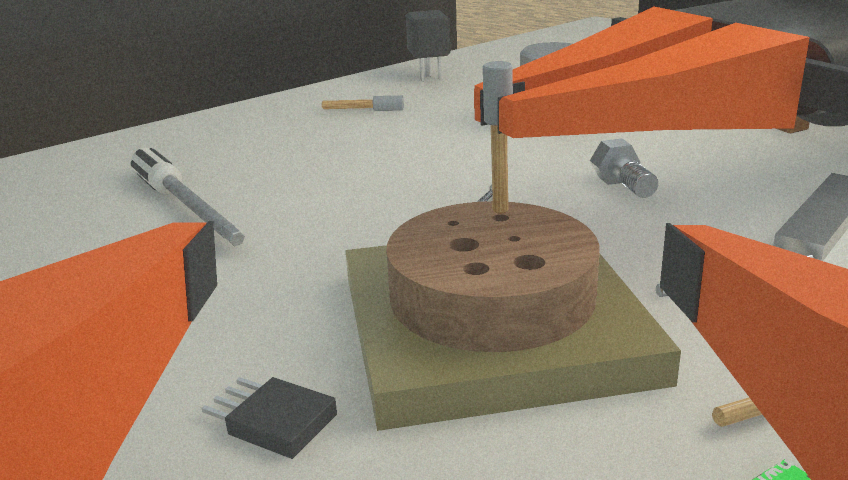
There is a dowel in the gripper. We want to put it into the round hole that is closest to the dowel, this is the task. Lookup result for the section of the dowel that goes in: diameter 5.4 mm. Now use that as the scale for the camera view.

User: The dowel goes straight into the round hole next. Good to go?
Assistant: Yes. It's lined up and straight, so slide it straight in.
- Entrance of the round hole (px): (500, 217)
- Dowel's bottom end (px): (500, 211)
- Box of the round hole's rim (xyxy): [492, 214, 509, 221]
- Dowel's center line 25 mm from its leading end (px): (499, 143)
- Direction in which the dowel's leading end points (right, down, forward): [0.06, 0.89, 0.46]
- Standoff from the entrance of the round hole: 2.4 mm
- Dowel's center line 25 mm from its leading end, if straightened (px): (500, 142)
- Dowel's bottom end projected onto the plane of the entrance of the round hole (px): (500, 217)
